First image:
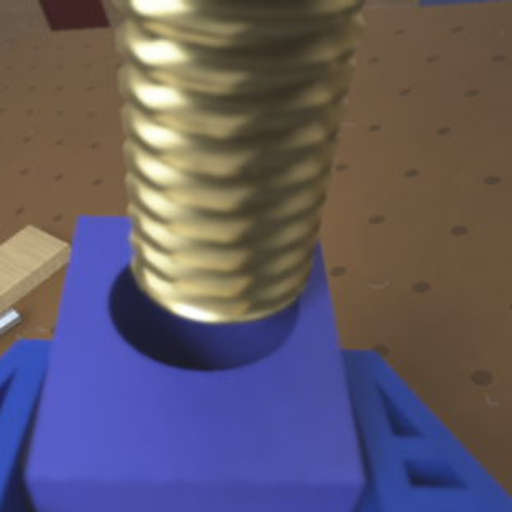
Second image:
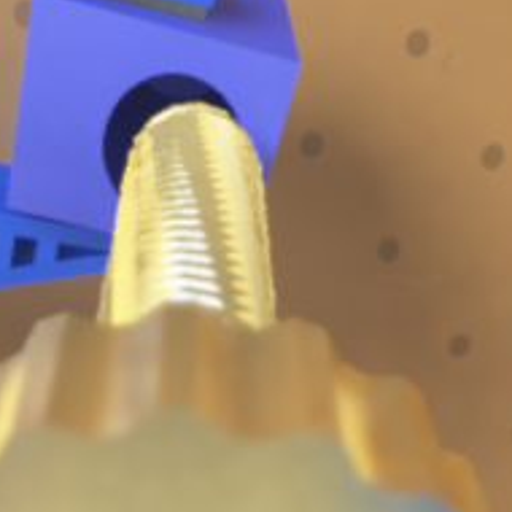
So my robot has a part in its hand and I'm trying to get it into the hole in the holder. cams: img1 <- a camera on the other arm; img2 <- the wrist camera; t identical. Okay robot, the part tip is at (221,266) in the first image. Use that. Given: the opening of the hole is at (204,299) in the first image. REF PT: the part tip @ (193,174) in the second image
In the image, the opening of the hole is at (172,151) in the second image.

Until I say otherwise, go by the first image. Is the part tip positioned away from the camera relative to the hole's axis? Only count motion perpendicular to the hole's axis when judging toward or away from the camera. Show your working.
The first image: tip at (221,266), hole at (204,299)
The second image: tip at (193,174), hole at (172,151)
Let g be the gap along the axis, d the offset away from the first image's camera, and s the offset to the right in the first image
s ≈ 1.7 mm
In the first image it looks 3.7 mm out along the axis: 0.74 g + 0.67 d - 0.01 s = 3.7
In the second image it looks 3.3 mm across the axis (right is positive): 0.98 d - 0.19 s = 3.3
Solving: g = 1.7 mm, d = 3.7 mm
=> yes

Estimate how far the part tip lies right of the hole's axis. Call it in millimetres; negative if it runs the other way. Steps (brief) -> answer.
Tip at (221,266), hole at (204,299)
Gap along the axis ≈ 1.6 mm
Pushed straight in, it lands at (220,278)
Its miss has a component of 15.5 px right
Scale that way ≈ 9.04 px/mm
Offset = 15.5 / 9.04 = 1.7 mm
=> 1.7

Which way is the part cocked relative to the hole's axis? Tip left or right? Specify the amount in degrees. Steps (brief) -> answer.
Tip at (221,266)
20 mm back along its center line: (234,80)
If it were straight, that would be at (234,80)
The difference has a component of 0.0 px left
At about 11.74 px/mm, that's 0.0 / 11.74 = 0.0 mm
Its rear end leans asin(0.0 / 20) = 0° that way
=> 0 deg

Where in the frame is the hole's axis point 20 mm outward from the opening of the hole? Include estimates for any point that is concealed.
(212,120)

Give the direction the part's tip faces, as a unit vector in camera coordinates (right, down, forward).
[-0.03, 0.61, 0.79]

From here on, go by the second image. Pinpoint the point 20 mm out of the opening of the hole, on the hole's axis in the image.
(168,200)

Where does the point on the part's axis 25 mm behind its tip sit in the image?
(190,240)

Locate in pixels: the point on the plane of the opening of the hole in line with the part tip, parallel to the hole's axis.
(193,170)
